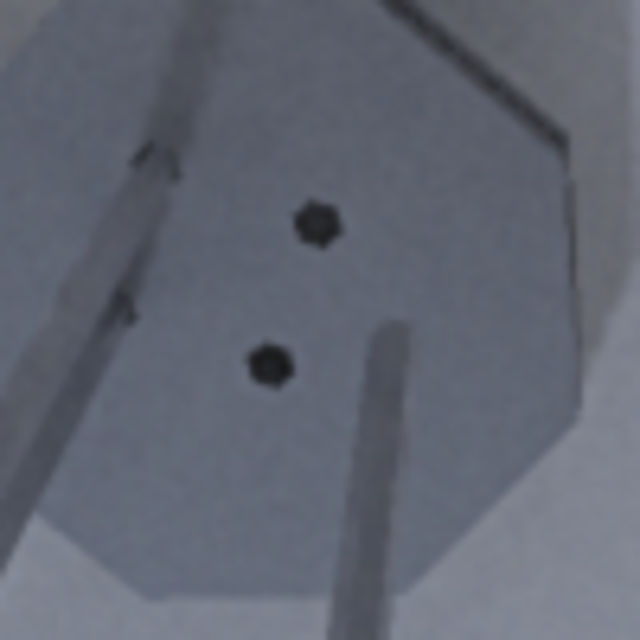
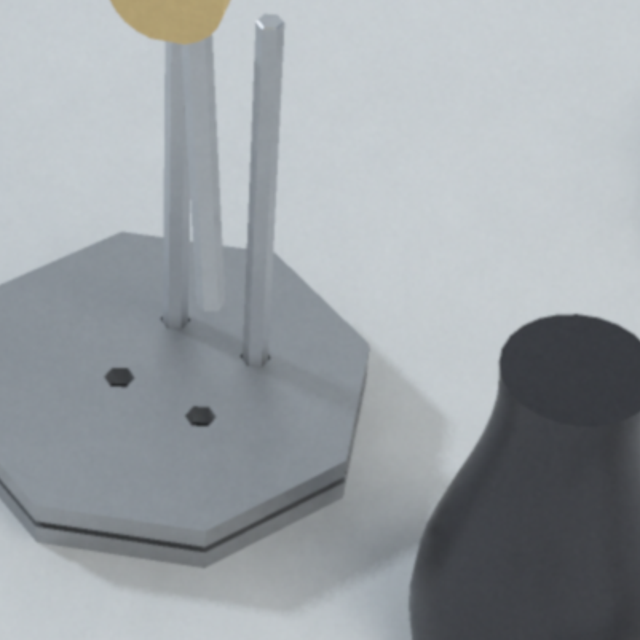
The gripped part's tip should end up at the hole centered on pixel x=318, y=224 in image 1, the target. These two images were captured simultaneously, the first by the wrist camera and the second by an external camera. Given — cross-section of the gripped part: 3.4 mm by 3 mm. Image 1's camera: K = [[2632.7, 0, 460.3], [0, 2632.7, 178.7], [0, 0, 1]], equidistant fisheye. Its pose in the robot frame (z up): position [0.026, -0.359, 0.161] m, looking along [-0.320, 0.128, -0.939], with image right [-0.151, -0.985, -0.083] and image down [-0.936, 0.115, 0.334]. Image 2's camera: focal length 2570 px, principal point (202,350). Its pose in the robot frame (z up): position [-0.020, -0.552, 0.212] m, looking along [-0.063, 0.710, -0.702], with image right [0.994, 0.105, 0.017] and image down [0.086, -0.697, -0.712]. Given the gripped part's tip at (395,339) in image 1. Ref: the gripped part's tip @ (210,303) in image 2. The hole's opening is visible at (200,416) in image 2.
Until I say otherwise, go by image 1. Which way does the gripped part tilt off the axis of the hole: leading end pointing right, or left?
Left
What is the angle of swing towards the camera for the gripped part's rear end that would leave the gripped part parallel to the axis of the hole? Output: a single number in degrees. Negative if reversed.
1
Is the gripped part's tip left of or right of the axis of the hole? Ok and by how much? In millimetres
8 mm right
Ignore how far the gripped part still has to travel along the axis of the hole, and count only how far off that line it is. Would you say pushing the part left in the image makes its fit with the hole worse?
No
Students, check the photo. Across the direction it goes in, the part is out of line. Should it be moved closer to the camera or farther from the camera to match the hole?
Farther
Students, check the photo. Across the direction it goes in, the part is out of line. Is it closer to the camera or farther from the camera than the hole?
Closer
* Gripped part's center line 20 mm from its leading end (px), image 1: (377,484)
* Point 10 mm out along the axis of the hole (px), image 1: (299,271)
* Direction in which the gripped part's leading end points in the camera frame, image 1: [0.03, -0.38, 0.93]
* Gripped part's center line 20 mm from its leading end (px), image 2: (204,180)
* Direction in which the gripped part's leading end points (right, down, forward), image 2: [0.04, 0.68, 0.73]
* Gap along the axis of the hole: 29 mm
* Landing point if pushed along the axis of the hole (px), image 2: (206,471)
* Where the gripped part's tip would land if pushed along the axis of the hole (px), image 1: (436,189)
